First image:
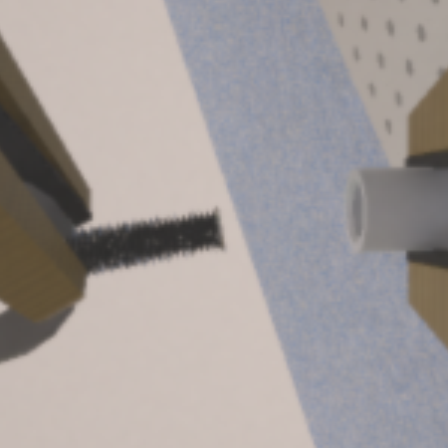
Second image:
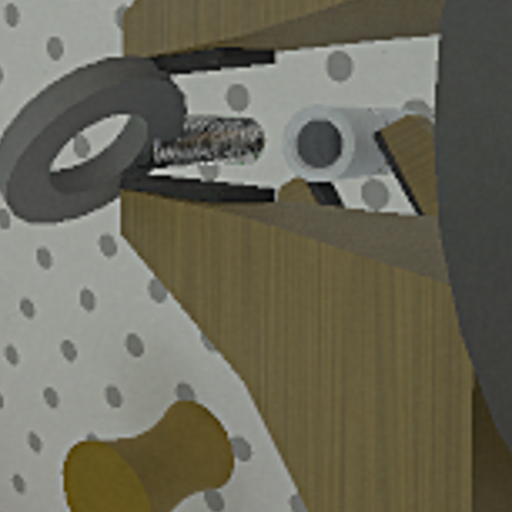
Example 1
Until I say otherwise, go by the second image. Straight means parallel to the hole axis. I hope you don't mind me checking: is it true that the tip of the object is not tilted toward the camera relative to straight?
No
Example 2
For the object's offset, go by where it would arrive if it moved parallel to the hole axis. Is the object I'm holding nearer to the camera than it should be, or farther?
It's farther than it should be.
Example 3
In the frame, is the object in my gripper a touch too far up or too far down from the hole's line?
up
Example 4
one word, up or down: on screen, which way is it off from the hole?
up
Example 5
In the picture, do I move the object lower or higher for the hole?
Move it lower in the picture.
